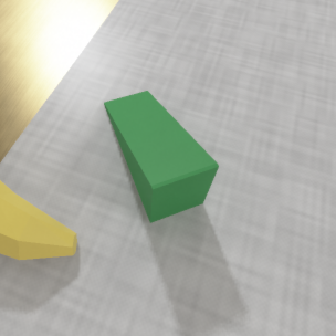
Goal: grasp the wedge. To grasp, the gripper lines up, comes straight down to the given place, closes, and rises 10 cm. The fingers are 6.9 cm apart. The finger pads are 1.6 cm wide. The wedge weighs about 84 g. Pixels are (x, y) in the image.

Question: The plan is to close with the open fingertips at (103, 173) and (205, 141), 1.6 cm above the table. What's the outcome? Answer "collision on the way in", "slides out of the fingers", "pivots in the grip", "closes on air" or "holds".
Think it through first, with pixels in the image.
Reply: Way in: clear.
The fingers overlap it by 2.2 cm from their tips.
Width at the pads: 3.5 cm
Once gripped, the pads press on it head-on.
Weight: about 84 g
Center of mass: (157, 153), 0.2 cm horizontally from the middle of where it's gripped
The pads can hold that.
Answer: holds
